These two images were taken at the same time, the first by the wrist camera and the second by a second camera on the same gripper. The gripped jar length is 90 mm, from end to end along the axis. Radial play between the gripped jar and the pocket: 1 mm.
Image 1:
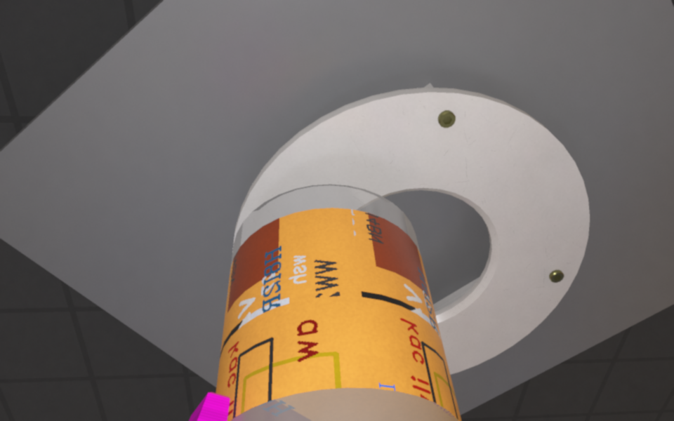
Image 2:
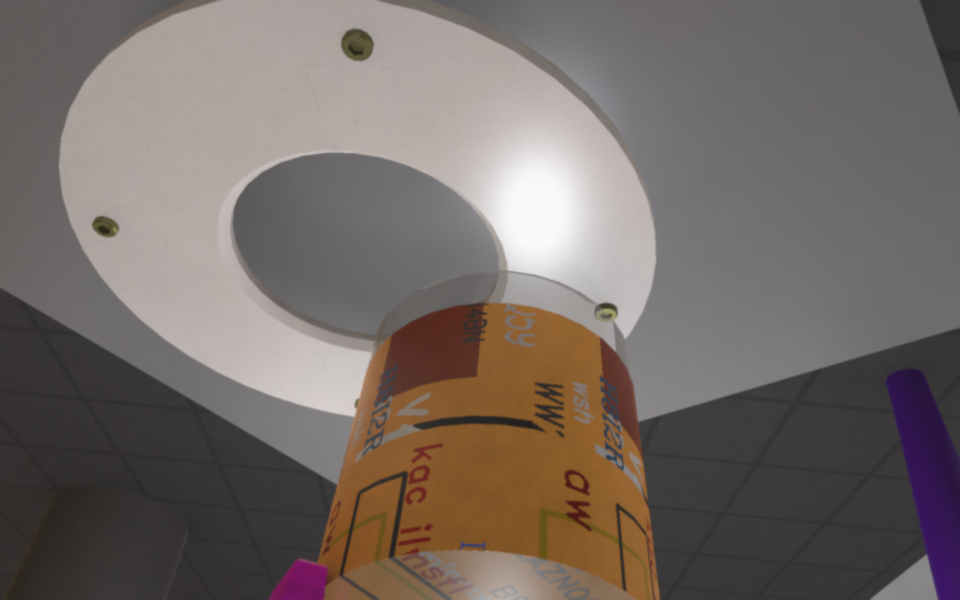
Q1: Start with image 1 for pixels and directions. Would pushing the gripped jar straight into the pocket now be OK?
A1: No. Tilt the gripped jar's rear end 3° to the right and 9° toward the viewer, pivoting on its leading end. Shift the gripped jar 26.2 mm to the right and 22.4 mm away from the viewer. Then guide it straight in.
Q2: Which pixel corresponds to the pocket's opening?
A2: (411, 265)
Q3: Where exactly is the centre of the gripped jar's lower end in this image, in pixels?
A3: (325, 251)
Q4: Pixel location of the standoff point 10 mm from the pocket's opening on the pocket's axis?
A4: (417, 284)
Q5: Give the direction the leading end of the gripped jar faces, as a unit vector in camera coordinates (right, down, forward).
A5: [-0.06, -0.67, 0.74]
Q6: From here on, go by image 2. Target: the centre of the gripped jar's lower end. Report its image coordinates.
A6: (500, 365)
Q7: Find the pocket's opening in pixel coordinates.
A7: (363, 266)
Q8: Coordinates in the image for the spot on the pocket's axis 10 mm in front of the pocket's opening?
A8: (354, 302)
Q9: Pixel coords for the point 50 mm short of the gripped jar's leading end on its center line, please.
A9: (487, 576)
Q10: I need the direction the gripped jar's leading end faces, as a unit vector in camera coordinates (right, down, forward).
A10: [0.06, -0.65, 0.76]
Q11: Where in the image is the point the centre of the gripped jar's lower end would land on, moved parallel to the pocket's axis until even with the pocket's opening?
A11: (503, 324)
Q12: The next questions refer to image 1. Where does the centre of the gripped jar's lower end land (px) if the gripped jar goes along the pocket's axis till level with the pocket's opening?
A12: (323, 229)
